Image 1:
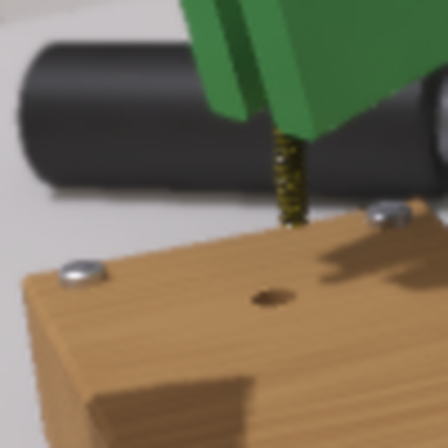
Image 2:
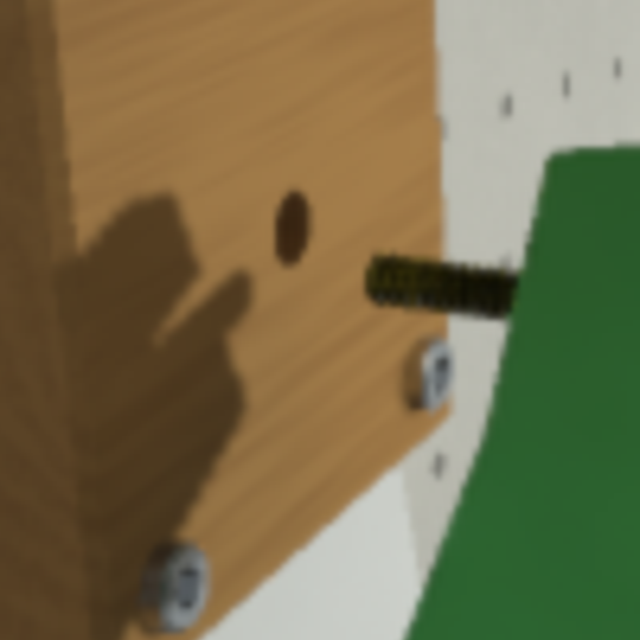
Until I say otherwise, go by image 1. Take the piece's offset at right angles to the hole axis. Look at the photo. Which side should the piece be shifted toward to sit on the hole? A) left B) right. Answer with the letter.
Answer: A
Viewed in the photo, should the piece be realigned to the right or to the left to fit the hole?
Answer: Left
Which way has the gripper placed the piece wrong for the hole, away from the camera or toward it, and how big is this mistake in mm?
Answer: Away from the camera, 2.0 mm.
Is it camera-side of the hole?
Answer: No.
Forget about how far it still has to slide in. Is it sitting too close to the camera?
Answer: No
